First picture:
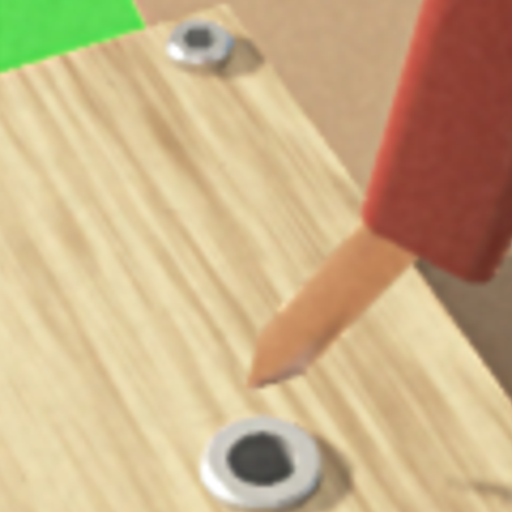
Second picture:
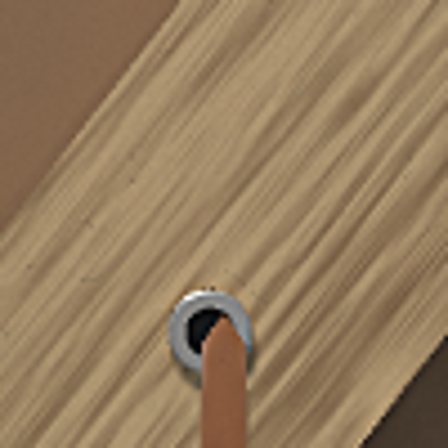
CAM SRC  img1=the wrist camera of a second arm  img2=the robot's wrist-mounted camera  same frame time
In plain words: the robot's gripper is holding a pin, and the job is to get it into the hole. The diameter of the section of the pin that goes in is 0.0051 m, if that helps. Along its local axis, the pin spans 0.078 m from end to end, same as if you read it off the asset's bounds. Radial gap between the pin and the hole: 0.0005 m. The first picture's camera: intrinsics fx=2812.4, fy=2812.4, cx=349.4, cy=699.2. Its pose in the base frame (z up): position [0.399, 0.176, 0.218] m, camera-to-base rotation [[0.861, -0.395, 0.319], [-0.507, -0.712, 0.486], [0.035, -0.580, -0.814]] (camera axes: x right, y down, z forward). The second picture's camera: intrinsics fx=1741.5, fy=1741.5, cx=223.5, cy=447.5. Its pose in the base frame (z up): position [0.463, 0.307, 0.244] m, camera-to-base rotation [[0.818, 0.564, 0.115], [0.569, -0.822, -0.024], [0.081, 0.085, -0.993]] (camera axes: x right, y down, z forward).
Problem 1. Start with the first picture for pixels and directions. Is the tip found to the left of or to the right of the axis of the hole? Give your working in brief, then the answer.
Tip at (250, 386), hole at (262, 458)
Gap along the axis ≈ 7.4 mm
Pushed straight in, it lands at (249, 443)
Its miss has a component of 13.1 px left
Scale that way ≈ 11.58 px/mm
Offset = 13.1 / 11.58 = 1.1 mm
So: Left
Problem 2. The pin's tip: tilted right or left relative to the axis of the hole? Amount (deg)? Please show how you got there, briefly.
Tip at (250, 386)
20 mm back along its center line: (346, 284)
If it were straight, that would be at (251, 216)
The difference has a component of 95.4 px right
At about 12.74 px/mm, that's 95.4 / 12.74 = 7.5 mm
Its back end leans asin(7.5 / 20) = 22° that way, so its tip points left
So: Left, 22 degrees
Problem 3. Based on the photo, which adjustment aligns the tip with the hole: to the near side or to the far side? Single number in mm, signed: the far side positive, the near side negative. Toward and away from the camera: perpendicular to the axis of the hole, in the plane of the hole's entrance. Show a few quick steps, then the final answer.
Tip at (250, 386), hole at (262, 458)
Gap along the axis ≈ 7.4 mm
Pushed straight in, it lands at (249, 443)
Its miss has a component of 15.0 px to the far side
Scale that way ≈ 8.83 px/mm
Offset = 15.0 / 8.83 = 1.7 mm
So: -1.7
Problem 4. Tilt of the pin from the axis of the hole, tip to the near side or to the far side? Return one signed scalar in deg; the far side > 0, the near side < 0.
16
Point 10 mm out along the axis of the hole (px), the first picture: (263, 380)
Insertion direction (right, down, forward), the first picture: [-0.04, 0.58, 0.81]
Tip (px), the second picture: (224, 318)
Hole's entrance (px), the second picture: (210, 332)
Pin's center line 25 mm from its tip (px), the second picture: (224, 428)
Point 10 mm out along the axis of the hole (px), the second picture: (216, 334)
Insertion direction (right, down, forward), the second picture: [-0.08, -0.09, 0.99]
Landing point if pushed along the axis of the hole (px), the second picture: (219, 318)
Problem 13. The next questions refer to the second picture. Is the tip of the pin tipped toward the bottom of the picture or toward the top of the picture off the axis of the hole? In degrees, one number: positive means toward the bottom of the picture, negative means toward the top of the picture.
-27
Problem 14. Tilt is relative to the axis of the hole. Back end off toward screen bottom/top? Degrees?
Toward screen bottom, 27°
